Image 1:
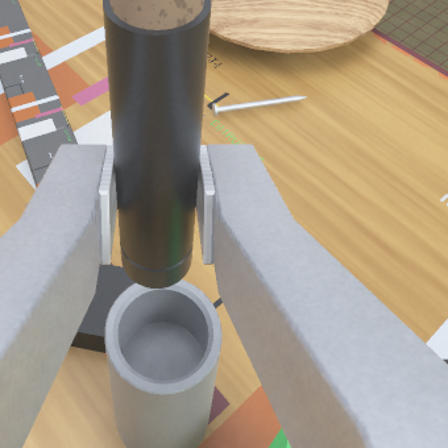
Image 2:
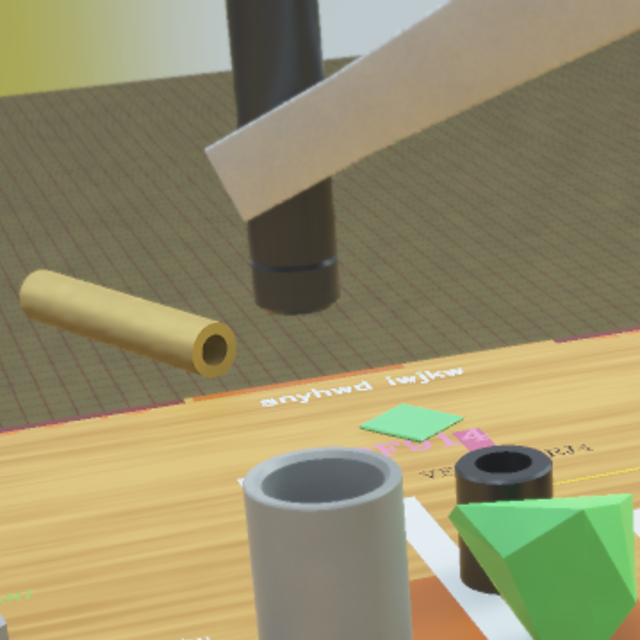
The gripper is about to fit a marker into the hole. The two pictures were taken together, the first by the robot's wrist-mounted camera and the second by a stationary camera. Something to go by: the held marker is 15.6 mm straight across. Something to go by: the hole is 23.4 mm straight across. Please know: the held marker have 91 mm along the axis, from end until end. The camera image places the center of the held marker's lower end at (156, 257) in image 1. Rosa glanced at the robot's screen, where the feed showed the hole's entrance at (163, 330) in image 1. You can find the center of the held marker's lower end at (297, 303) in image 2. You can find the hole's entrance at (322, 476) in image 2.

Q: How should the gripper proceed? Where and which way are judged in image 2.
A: It's lined up and straight, so push it straight in.
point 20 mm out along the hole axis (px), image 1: (163, 293)
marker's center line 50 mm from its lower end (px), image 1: (156, 101)
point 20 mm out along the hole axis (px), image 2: (313, 375)
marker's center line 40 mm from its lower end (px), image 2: (278, 76)
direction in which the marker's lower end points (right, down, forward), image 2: [0.04, 0.89, 0.46]
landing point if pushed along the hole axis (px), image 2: (313, 478)
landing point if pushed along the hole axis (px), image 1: (156, 325)
